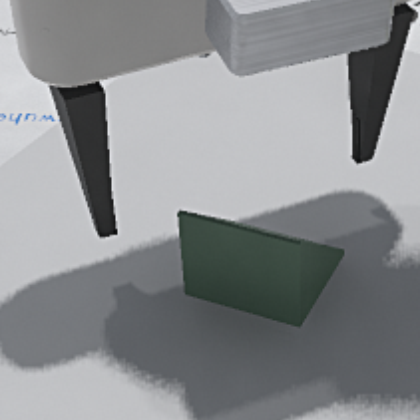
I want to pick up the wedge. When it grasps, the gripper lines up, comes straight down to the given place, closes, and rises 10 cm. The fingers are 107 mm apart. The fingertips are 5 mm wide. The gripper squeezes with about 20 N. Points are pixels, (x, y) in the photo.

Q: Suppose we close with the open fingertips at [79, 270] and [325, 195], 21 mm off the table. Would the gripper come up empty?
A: Yes
